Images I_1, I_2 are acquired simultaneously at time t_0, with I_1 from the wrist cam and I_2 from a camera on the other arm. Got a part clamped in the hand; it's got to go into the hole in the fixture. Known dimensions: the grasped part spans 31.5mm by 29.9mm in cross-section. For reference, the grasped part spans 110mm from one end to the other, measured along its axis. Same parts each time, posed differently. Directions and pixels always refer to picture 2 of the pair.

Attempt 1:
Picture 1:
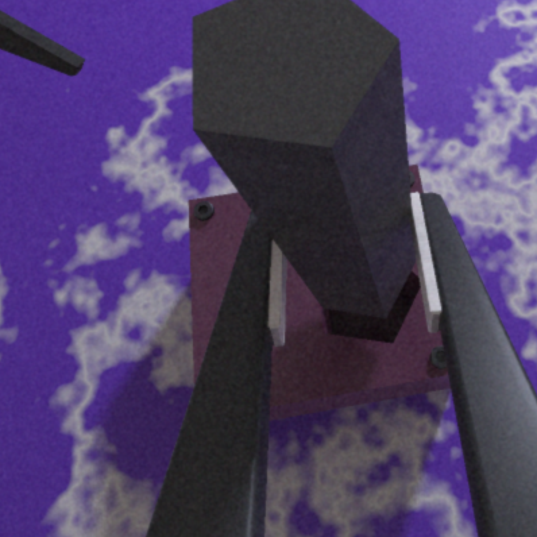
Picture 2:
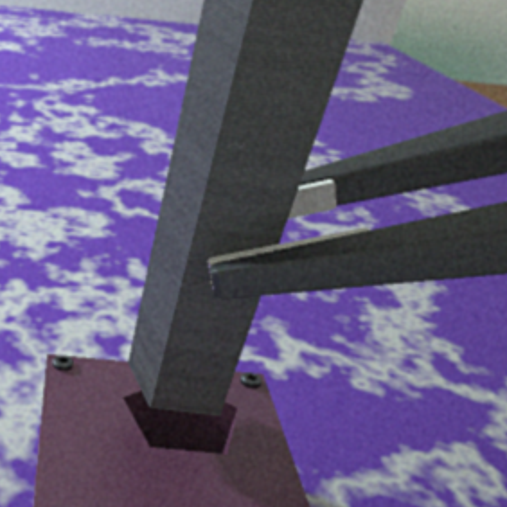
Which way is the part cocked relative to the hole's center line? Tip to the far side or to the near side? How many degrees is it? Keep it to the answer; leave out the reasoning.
3 degrees to the far side

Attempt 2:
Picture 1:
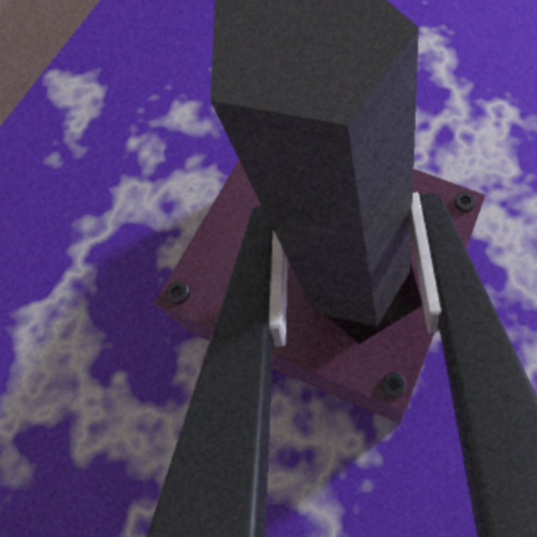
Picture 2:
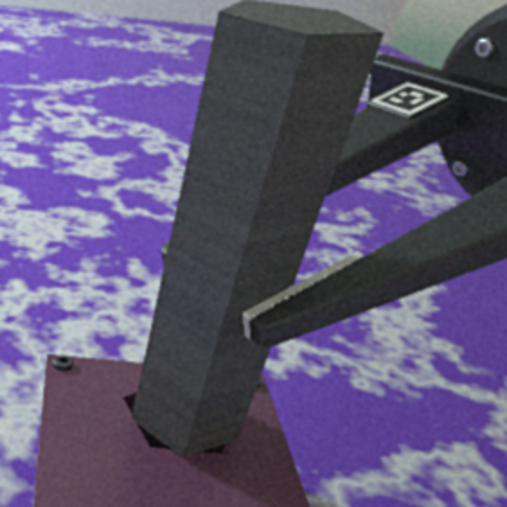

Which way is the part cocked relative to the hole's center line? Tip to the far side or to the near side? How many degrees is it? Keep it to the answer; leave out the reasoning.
2 degrees to the far side

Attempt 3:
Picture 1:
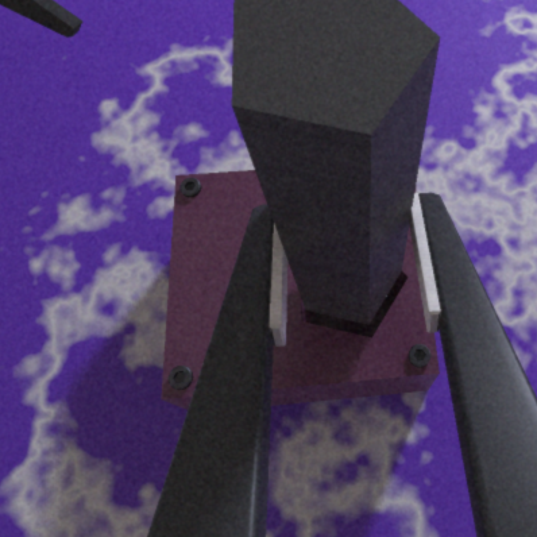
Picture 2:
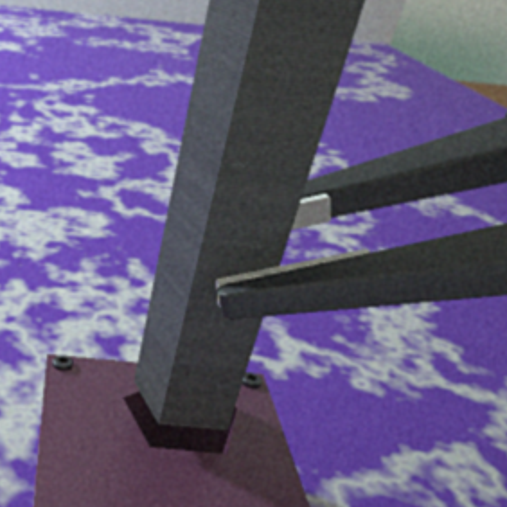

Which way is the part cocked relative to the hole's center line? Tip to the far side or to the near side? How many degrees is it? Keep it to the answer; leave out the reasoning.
0 degrees
